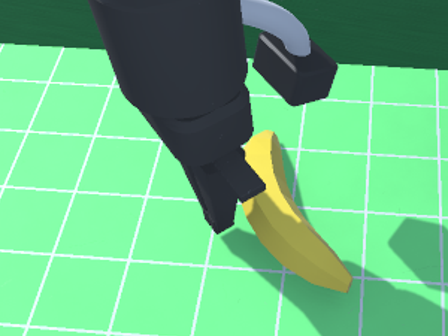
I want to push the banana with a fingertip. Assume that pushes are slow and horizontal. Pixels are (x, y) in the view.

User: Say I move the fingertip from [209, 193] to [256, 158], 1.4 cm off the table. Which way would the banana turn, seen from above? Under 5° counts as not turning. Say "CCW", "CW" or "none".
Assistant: CW
